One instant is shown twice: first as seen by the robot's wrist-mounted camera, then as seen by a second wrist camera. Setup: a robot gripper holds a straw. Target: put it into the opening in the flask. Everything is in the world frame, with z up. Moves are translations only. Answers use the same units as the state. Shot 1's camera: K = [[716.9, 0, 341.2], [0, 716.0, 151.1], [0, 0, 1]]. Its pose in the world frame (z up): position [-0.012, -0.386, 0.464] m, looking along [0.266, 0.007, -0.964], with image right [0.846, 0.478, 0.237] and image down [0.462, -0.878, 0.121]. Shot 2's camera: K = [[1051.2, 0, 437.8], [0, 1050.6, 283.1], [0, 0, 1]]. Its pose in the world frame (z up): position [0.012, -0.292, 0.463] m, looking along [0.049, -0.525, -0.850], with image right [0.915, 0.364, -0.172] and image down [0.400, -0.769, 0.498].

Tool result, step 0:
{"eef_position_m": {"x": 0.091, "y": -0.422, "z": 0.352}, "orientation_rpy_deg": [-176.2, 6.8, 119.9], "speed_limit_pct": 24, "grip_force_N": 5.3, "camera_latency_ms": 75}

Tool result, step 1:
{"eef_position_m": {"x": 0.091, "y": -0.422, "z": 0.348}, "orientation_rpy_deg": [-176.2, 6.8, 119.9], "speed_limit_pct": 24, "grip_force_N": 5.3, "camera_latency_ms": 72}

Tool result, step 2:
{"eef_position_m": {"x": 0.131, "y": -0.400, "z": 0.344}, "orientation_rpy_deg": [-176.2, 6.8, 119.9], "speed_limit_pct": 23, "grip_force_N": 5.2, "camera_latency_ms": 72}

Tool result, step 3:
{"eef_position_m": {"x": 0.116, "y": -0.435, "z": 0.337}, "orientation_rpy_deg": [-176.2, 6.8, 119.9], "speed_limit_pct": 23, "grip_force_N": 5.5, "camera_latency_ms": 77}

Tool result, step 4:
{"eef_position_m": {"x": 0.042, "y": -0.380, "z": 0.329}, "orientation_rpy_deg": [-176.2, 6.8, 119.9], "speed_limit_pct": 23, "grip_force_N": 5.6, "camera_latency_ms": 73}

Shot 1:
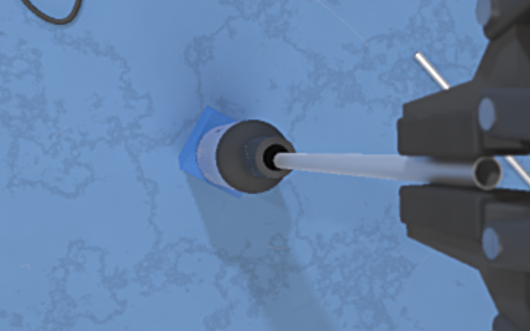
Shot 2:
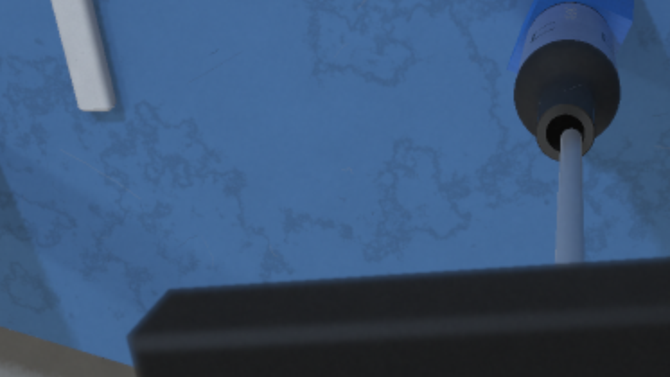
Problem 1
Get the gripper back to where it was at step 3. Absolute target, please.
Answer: {"x": 0.116, "y": -0.435, "z": 0.337}
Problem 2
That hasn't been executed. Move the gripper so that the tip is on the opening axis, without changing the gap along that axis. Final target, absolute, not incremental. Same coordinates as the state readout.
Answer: {"x": 0.040, "y": -0.380, "z": 0.329}
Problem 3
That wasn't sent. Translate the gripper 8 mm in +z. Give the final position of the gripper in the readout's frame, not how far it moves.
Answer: {"x": 0.042, "y": -0.380, "z": 0.337}
